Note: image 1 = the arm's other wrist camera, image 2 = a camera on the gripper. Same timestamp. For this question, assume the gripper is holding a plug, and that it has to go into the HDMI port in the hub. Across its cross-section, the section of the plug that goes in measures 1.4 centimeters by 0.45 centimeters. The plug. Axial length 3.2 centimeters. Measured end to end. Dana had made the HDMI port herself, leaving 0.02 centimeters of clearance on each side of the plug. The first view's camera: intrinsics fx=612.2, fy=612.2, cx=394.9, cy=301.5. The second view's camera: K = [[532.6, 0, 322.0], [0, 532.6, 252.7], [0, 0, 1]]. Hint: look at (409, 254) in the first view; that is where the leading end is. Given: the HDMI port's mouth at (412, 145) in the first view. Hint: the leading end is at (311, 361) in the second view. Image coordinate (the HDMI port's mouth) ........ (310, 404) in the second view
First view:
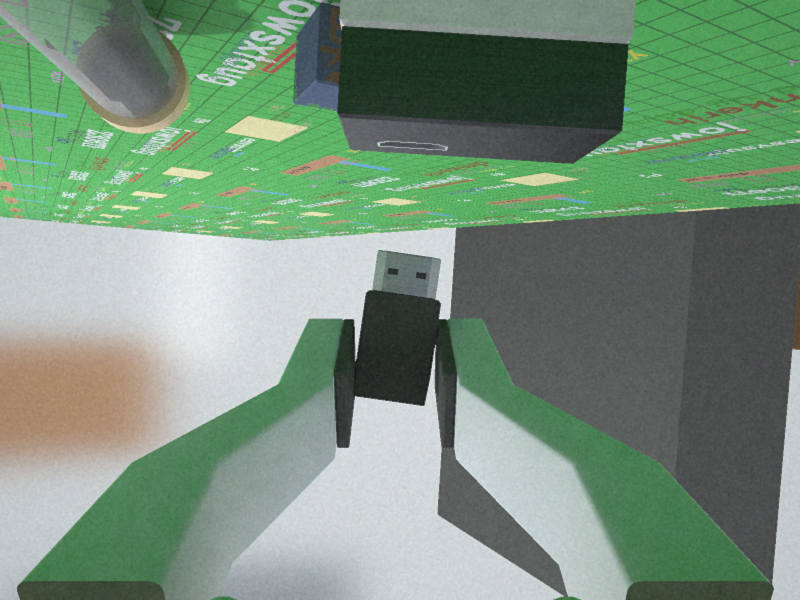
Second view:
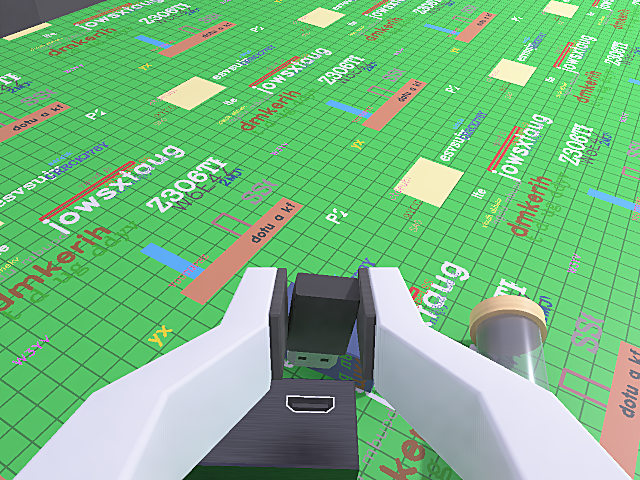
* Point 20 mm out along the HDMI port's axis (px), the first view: (407, 237)
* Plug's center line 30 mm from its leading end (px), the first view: (390, 389)
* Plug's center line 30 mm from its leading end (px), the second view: (327, 291)
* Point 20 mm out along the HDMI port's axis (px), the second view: (313, 368)
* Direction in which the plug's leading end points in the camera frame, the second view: [-0.14, 0.71, 0.69]
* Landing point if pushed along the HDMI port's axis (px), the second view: (307, 404)
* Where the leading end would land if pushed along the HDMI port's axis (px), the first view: (416, 145)

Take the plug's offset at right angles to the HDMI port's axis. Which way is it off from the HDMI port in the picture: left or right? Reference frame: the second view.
Left

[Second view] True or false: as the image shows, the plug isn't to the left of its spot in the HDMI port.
False

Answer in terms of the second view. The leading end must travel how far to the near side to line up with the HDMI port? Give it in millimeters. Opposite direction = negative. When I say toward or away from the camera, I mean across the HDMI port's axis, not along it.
-0.1

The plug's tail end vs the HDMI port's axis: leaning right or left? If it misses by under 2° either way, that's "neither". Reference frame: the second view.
Right

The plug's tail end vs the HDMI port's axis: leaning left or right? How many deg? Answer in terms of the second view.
Right, 5°

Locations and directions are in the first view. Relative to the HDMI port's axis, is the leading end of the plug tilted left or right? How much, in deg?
Right, 5°

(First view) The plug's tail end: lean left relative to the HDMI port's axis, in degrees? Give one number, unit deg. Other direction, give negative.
5
